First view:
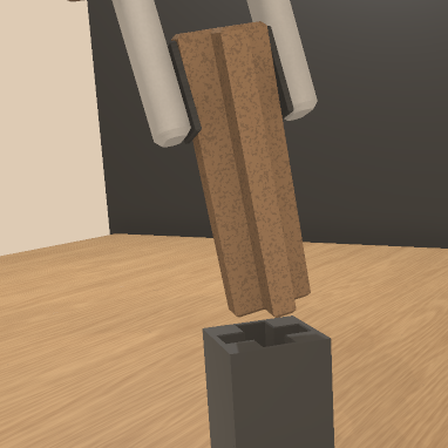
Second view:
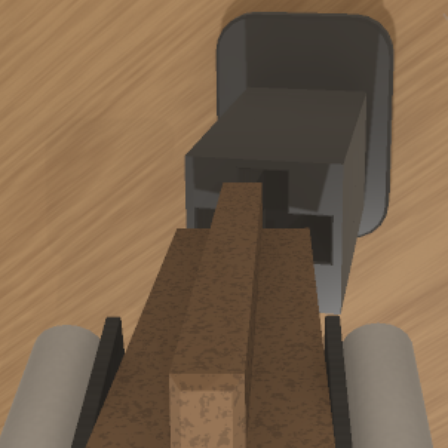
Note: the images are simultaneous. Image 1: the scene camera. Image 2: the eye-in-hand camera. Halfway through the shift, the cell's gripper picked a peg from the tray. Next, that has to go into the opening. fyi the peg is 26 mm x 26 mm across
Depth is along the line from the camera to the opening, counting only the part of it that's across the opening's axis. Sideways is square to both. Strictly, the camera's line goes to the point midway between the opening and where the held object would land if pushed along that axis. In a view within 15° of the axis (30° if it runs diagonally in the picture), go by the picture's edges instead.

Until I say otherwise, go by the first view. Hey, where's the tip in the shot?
(270, 304)

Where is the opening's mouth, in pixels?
(264, 333)

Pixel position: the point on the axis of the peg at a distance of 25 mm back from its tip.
(256, 231)

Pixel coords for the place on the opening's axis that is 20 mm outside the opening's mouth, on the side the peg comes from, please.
(261, 273)

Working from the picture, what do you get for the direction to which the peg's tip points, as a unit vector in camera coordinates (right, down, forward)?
[0.14, 0.92, 0.36]

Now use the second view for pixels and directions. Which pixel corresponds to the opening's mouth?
(263, 235)

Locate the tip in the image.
(243, 245)

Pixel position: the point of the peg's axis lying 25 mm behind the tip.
(237, 290)

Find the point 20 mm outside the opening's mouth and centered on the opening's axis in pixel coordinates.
(242, 277)

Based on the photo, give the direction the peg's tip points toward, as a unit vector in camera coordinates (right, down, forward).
[0.00, -0.12, 0.99]

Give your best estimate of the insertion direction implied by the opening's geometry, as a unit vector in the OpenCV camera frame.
[0.17, -0.22, 0.96]

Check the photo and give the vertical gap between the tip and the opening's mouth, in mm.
10.0

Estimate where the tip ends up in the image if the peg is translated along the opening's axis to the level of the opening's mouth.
(253, 226)

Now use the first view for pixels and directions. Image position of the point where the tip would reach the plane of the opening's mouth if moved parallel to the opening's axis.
(272, 333)

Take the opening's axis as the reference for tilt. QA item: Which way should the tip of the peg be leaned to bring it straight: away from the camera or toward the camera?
The tip should be leaned 9° toward the camera.

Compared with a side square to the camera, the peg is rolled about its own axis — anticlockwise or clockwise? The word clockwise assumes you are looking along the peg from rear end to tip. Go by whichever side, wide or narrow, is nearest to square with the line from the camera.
anticlockwise

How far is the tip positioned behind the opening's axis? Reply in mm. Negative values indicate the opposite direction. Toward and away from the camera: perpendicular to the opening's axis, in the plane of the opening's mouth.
-1.2

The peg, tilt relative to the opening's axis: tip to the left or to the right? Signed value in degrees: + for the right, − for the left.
7
